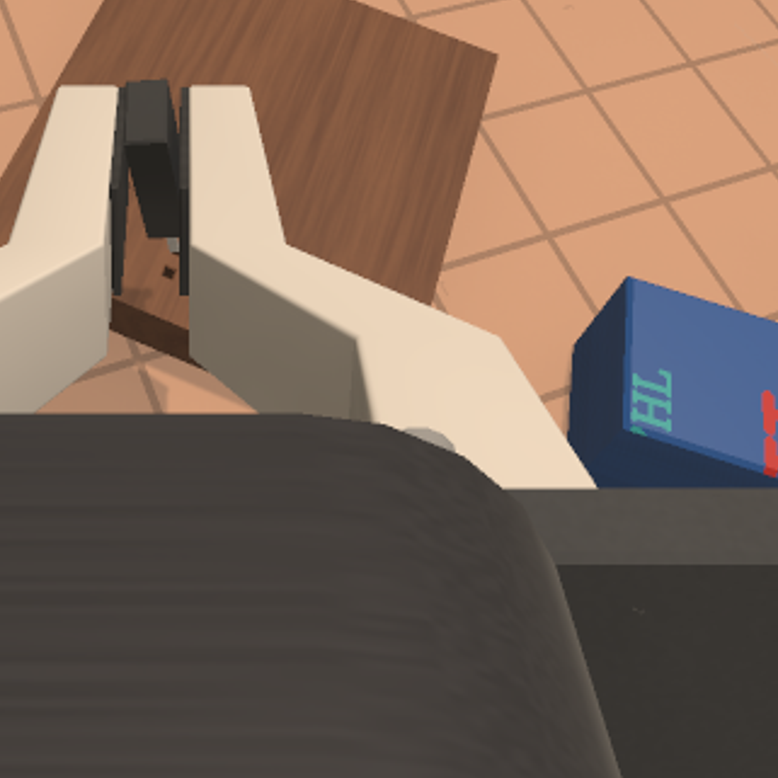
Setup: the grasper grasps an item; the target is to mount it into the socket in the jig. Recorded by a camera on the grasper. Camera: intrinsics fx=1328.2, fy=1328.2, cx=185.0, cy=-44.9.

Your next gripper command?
Swing the item's rear end 14 deg to the right and 5 deg further from the camera, pivoting on its tip. Twist it 20 deg clockwise, as seen from its rear end. Move the item 1 mm to the right and 4 mm further from the camera. Then slide it straight in.
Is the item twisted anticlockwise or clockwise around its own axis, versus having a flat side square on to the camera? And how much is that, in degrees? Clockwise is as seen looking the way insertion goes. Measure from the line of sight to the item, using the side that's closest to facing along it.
clockwise, 12 deg
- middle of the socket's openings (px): (173, 261)
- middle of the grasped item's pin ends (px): (174, 235)
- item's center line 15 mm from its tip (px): (158, 167)
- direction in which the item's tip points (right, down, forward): [0.11, 0.66, 0.75]
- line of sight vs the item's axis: 30 deg
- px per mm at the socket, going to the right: 7.9
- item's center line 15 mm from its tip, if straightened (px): (193, 164)
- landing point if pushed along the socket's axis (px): (161, 283)
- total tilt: 15 deg
